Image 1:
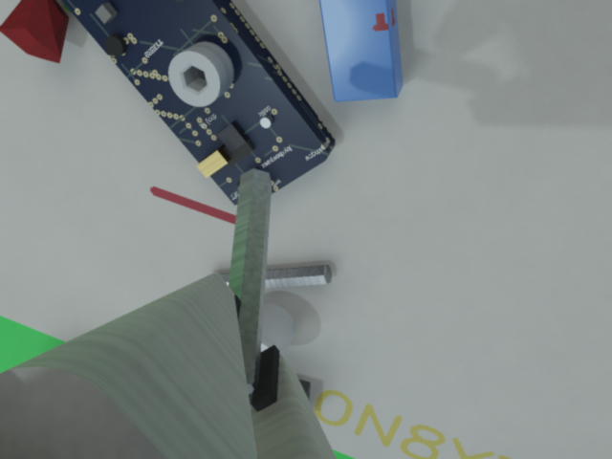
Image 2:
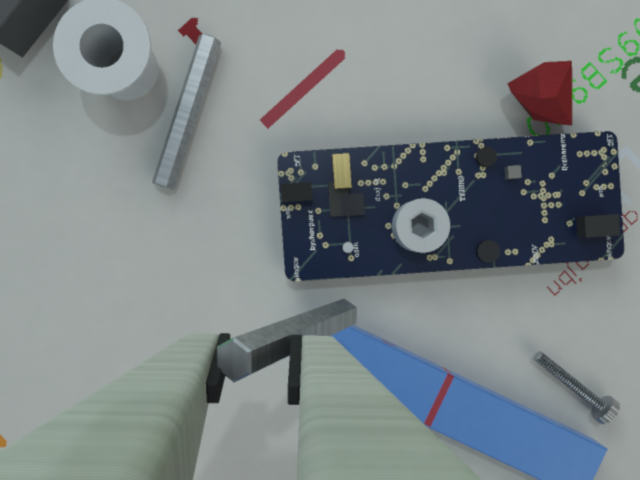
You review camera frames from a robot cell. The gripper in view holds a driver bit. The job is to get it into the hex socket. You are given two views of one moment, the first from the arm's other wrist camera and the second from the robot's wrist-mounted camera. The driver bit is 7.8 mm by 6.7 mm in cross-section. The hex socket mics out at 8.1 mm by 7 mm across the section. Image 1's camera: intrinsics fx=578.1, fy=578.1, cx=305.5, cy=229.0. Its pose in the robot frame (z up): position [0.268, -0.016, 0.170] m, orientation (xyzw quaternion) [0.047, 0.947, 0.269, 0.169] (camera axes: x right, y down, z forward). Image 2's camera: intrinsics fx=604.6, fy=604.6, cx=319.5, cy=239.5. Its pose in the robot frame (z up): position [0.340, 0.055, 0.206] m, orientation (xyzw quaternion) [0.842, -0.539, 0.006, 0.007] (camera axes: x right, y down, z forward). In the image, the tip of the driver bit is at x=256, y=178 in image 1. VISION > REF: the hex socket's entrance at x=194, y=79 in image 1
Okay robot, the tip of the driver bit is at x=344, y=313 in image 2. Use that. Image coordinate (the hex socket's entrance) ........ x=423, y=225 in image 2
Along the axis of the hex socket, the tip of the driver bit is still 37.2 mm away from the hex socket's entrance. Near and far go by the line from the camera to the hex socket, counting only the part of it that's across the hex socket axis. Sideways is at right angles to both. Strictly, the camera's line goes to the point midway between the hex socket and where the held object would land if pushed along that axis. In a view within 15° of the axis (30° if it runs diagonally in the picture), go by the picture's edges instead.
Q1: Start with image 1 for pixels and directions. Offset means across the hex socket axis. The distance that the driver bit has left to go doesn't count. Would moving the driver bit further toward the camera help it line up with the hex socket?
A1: No
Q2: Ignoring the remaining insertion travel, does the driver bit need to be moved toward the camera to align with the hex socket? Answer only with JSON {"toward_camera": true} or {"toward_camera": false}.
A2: {"toward_camera": false}
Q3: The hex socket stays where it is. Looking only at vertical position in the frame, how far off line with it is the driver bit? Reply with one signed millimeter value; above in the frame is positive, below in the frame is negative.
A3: -29 mm
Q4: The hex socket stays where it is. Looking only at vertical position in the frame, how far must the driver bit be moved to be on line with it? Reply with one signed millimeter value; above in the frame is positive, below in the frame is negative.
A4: +29 mm
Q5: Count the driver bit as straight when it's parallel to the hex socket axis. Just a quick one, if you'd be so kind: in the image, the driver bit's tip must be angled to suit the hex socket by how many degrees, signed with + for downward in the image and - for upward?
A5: +24.4°
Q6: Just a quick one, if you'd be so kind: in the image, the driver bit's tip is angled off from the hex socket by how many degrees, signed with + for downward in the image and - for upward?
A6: -24.4°
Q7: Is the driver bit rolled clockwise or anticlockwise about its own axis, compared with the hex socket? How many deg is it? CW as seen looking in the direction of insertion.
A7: 5.2° clockwise
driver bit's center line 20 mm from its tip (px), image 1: x=250, y=246
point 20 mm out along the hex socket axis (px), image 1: x=160, y=103
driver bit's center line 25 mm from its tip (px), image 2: x=301, y=331
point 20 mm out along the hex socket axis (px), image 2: x=436, y=224
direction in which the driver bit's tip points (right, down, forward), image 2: [0.40, -0.04, 0.92]
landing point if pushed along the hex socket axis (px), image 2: x=337, y=298
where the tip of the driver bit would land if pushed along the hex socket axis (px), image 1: x=303, y=119
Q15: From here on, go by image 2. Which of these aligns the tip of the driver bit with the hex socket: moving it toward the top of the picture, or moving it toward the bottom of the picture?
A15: up
